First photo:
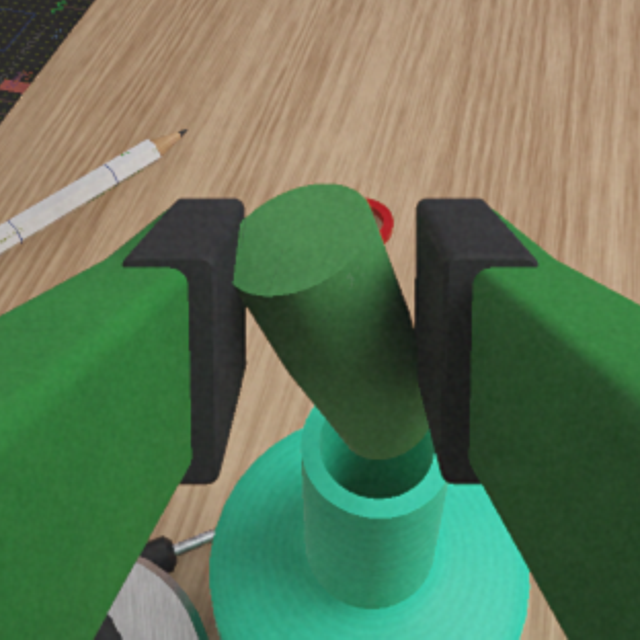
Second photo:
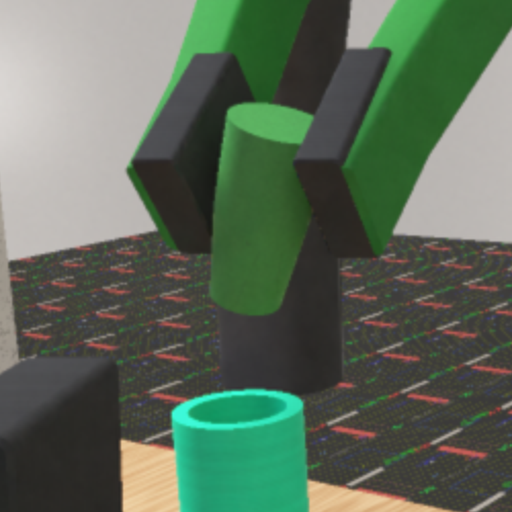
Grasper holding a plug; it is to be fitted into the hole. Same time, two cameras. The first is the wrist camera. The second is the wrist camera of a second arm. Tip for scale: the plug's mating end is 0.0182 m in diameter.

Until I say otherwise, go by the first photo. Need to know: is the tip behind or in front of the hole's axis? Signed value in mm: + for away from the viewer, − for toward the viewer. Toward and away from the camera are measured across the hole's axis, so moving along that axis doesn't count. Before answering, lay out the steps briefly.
The first photo: tip at (386, 417), hole at (376, 443)
The second photo: tip at (245, 297), hole at (237, 408)
Let g be the gap along the axis, d the offset away from the first photo's camera, and s the offset to the right in the first photo
s ≈ 1.2 mm
In the first photo it looks 3.7 mm out along the axis: 0.48 g + 0.88 d - 0.01 s = 3.7
In the second photo it looks 21.3 mm out along the axis: 0.96 g - 0.23 d + 0.17 s = 21.3
Solving: g = 20.3 mm, d = -6.9 mm
Answer: -6.9

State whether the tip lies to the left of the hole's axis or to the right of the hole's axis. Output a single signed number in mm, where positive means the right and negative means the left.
1.2

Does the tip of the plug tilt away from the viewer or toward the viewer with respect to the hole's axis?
Toward

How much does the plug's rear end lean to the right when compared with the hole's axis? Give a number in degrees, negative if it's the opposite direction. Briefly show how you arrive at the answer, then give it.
Tip at (386, 417)
30 mm back along its center line: (315, 273)
If it were straight, that would be at (397, 288)
The difference has a component of 84.1 px to the left
At about 8.11 px/mm, that's 84.1 / 8.11 = 10.4 mm
Its rear end leans asin(10.4 / 30) = 20° that way, so its tip points to the right
Answer: -20
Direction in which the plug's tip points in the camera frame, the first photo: [0.33, 0.76, 0.55]
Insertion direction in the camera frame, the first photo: [0.00, 0.72, 0.69]
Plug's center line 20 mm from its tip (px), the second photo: (263, 204)
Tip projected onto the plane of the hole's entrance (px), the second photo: (252, 398)
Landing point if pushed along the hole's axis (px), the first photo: (381, 483)
